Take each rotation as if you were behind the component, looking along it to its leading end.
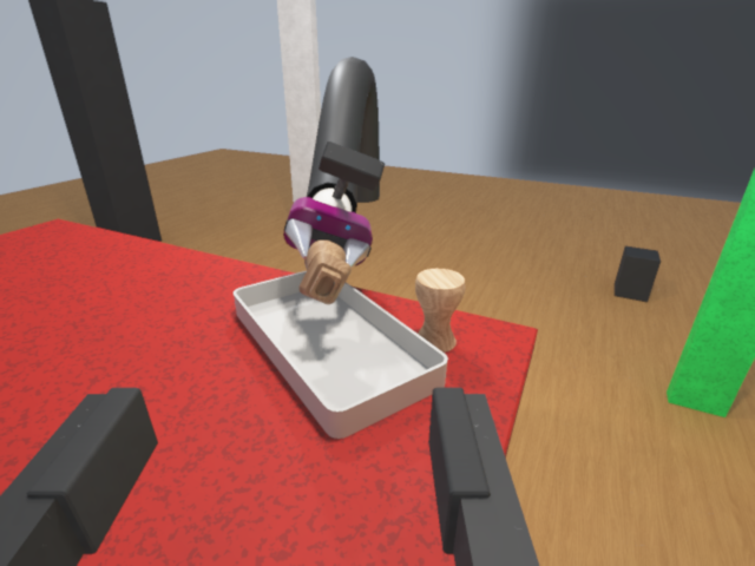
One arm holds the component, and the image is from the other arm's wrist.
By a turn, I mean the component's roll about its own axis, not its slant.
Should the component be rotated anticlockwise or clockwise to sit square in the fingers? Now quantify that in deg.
Clockwise, 8°

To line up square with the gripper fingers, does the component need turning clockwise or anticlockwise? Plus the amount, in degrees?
Clockwise, 8°
